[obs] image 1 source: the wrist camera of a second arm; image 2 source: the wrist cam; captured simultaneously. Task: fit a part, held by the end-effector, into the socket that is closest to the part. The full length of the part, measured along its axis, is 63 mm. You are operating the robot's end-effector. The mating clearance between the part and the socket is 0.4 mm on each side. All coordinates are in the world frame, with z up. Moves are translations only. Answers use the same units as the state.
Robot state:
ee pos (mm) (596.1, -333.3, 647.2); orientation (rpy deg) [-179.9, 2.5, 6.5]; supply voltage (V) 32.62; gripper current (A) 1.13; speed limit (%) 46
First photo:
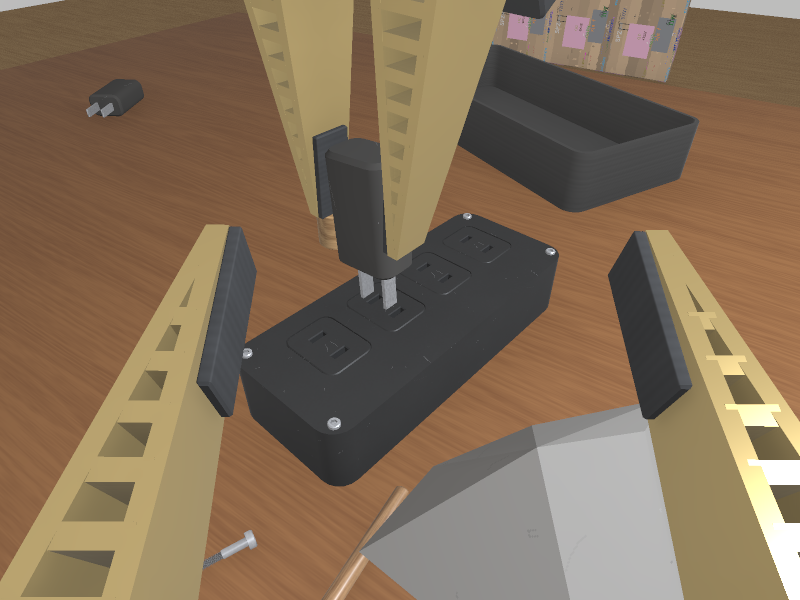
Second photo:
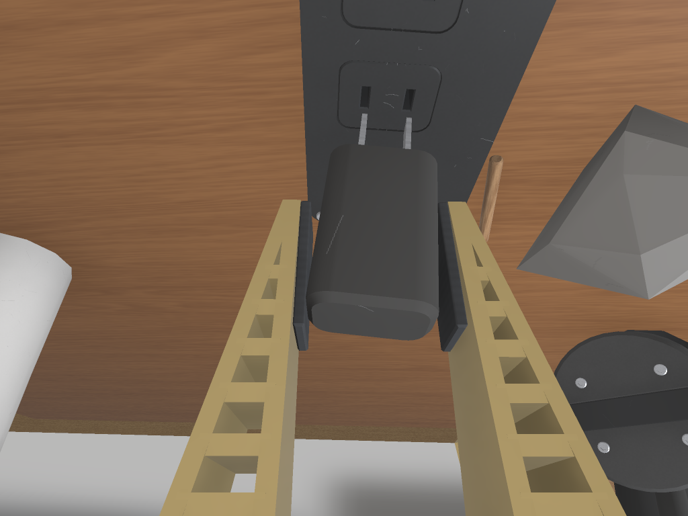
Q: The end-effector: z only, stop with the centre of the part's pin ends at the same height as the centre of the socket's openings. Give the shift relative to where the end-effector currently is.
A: (0.0, 0.0, -5.4)

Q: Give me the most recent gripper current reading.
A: 1.13 A

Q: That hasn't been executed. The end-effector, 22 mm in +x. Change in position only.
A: (22.0, 0.0, 0.0)
